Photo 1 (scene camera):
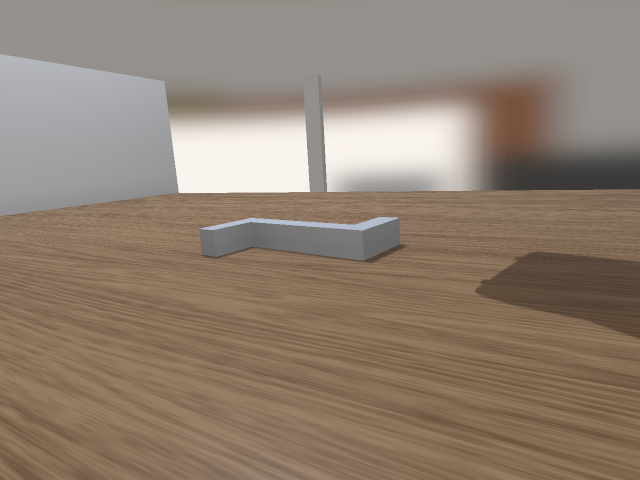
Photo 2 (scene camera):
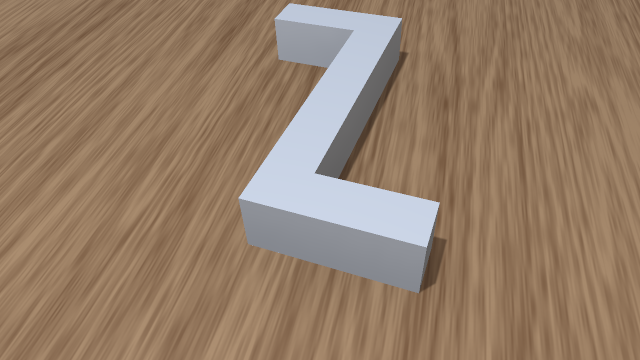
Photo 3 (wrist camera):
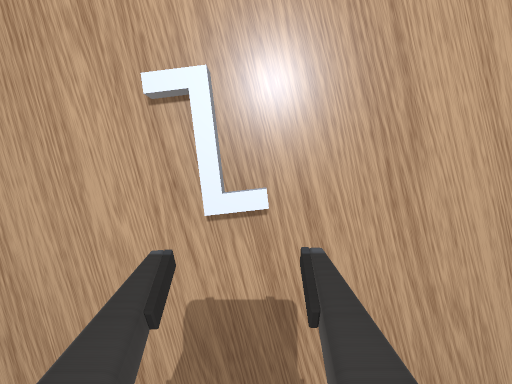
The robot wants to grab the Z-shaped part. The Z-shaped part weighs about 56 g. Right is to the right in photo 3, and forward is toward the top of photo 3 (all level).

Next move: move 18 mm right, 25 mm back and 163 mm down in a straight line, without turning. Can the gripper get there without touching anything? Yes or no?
Yes
